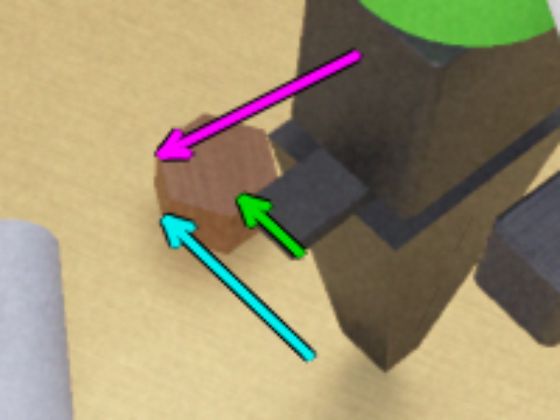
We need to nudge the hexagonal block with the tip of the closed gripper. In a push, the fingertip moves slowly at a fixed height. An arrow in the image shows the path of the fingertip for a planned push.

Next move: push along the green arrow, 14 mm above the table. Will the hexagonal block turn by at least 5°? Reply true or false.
false
